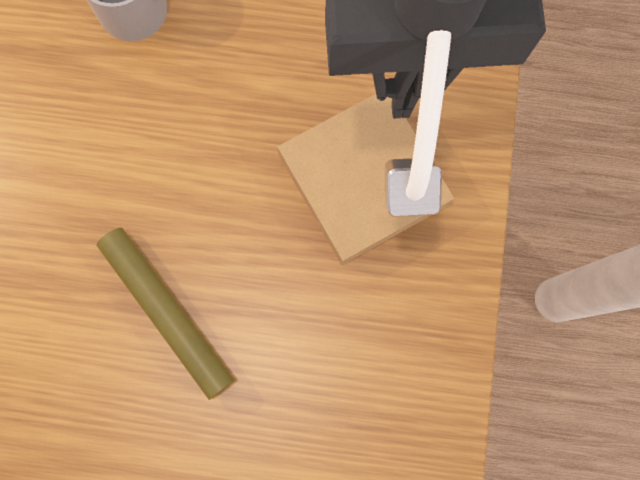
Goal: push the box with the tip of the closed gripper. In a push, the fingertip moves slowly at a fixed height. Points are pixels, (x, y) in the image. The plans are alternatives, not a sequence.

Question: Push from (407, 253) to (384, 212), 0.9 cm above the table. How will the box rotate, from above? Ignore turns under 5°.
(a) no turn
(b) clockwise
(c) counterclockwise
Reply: a

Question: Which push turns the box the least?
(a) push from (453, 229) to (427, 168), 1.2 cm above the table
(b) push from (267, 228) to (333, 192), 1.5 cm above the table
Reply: (b)

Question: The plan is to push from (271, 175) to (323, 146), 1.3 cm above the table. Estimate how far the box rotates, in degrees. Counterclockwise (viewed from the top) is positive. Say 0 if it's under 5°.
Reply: -23

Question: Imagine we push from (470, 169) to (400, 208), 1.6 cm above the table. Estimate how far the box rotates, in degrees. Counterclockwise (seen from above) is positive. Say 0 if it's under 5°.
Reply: -25

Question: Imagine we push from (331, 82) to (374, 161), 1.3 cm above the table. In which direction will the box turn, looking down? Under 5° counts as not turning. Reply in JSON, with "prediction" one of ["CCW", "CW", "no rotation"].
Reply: {"prediction": "CW"}

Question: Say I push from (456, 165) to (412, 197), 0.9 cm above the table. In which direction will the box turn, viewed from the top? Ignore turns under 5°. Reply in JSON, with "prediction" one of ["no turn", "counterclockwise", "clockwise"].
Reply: {"prediction": "clockwise"}

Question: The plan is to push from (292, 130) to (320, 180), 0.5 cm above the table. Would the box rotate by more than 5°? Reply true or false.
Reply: true

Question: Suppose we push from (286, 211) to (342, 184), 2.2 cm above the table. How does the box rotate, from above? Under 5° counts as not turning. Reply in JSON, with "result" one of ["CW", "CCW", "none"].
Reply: {"result": "none"}

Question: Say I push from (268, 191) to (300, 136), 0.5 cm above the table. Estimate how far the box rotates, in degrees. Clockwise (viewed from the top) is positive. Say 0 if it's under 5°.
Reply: 24
